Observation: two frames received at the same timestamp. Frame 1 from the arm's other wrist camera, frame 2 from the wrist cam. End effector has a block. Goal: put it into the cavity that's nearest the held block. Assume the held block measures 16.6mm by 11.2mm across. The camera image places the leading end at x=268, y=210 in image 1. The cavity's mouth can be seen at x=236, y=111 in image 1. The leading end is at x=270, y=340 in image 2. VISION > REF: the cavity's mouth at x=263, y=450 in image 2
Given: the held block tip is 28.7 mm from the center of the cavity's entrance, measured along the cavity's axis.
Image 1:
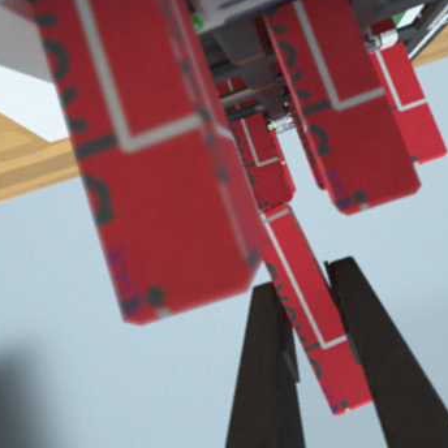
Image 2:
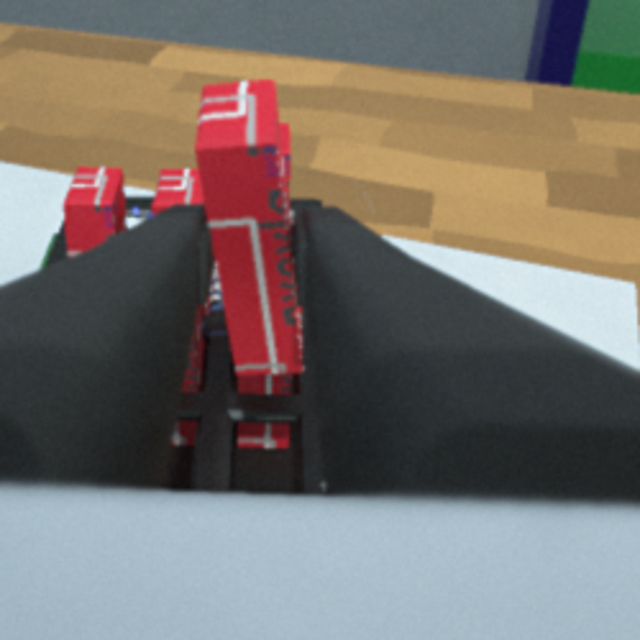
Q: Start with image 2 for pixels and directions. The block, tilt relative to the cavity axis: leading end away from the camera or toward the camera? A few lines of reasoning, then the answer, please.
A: Leading end at x=270, y=340
30 mm back along its center line: x=250, y=209
If it were straight, that would be at x=274, y=195
The difference has a component of 12.2 px toward the camera
At about 3.3 px/mm, that's 12.2 / 3.3 = 3.7 mm
Its back end leans asin(3.7 / 30) = 7° that way, so its leading end points away from the camera
Final answer: away

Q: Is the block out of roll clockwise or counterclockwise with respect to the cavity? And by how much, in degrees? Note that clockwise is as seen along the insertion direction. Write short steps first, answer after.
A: Across its leading end, its midline runs from x=244, y=341 to x=296, y=338
Matched to the cavity, that would run from x=244, y=341 to x=296, y=338
So it's rolled about 0°
Final answer: 0°

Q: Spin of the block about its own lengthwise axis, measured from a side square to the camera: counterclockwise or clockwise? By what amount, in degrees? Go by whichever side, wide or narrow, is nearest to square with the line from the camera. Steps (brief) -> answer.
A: Across its leading end, its midline runs from x=244, y=341 to x=296, y=338
Square to the camera, that would run from x=244, y=344 to x=296, y=336
So it's rolled about 6° clockwise
Final answer: clockwise, 6°

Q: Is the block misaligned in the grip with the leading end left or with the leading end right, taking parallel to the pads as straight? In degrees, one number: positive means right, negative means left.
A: 7
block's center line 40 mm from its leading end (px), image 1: x=338, y=358
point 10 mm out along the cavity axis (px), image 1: x=248, y=144
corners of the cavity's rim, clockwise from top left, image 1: x=208, y=115, x=254, y=98, x=261, y=108, x=221, y=123
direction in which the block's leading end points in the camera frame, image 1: [-0.41, -0.87, 0.27]
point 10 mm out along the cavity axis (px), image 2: x=264, y=412
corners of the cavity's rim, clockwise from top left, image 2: x=232, y=414, x=295, y=416, x=298, y=489, x=228, y=487
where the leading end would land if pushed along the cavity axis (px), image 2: x=267, y=454
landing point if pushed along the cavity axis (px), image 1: x=233, y=112

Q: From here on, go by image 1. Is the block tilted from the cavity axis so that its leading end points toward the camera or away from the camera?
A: away

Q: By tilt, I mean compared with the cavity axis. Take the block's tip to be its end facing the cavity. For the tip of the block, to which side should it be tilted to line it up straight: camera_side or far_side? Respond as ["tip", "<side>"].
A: ["tip", "camera_side"]

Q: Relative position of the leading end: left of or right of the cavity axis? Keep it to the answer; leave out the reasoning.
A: left

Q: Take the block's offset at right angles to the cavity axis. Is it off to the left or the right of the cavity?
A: left
